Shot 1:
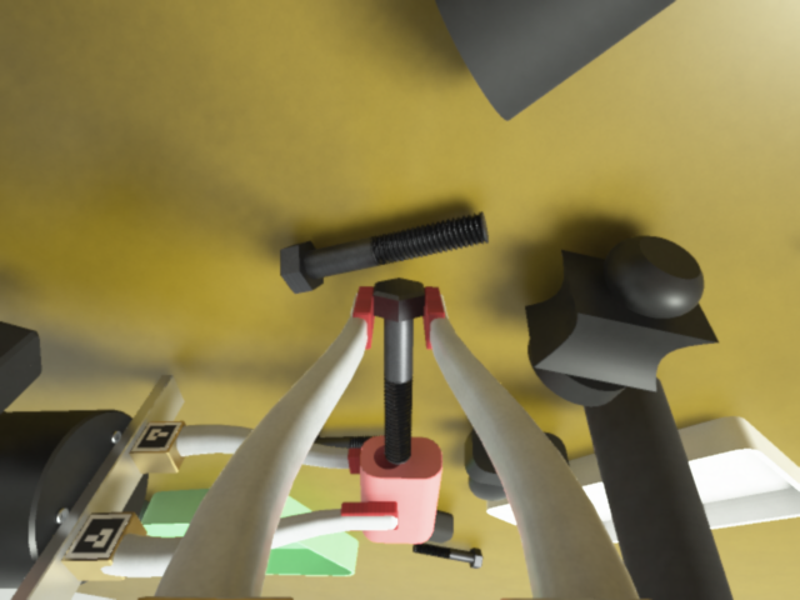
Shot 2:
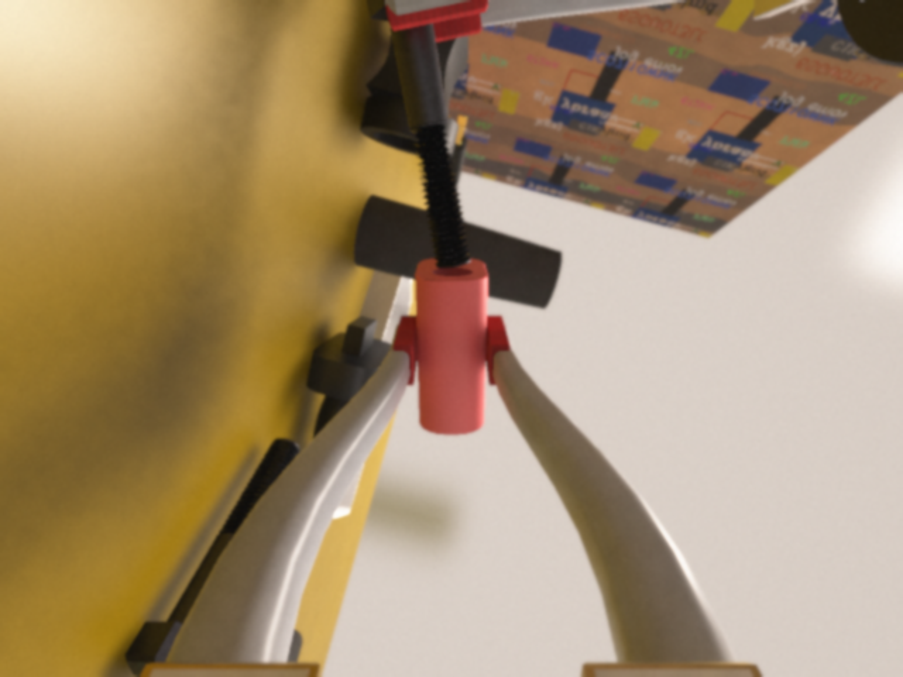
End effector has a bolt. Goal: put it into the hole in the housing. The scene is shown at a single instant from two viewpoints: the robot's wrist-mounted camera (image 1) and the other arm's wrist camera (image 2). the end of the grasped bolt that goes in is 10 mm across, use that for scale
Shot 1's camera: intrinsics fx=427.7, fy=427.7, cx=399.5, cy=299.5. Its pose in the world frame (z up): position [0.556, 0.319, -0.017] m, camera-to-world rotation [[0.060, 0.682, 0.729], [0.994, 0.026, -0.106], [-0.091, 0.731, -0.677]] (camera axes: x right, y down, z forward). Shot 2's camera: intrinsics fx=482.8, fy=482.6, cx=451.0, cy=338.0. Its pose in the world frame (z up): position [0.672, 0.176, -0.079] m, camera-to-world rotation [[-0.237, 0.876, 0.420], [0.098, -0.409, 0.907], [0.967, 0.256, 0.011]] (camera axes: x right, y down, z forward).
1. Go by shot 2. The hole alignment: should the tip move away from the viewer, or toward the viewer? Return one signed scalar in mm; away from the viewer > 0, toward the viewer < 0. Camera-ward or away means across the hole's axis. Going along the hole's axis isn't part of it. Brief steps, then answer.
Shot 2: tip at (453, 263), hole at (452, 271)
Shot 1: tip at (397, 455), hole at (388, 456)
Let g be the gap along the axis, d the offset away from shot 2's camera, and s the offset to the right in shot 2
s ≈ 0.2 mm
In shot 2 it looks 2.1 mm out along the axis: 0.98 g + 0.21 d = 2.1
In shot 1 it looks 3.5 mm across the axis (right is positive): 1.0 d = 3.5
Solving: g = 1.4 mm, d = 3.5 mm
Answer: -3.5
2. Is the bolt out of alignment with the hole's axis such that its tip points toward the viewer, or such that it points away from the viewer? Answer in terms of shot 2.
away
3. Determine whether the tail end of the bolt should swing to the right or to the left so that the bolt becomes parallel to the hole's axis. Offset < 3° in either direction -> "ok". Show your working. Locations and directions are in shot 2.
Tip at (453, 263)
50 mm back along its center line: (416, 54)
If it were straight, that would be at (453, 52)
The difference has a component of 36.9 px to the left
At about 4.28 px/mm, that's 36.9 / 4.28 = 8.6 mm
Its tail end leans asin(8.6 / 50) = 10° that way, so its tip points to the right
Answer: right
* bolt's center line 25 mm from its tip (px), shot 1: (398, 398)
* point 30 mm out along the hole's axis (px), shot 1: (390, 399)
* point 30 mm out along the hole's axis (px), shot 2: (452, 150)
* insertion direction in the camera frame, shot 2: [0.00, 0.94, 0.34]
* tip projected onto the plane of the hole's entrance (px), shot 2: (453, 269)
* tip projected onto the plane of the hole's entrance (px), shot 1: (397, 457)
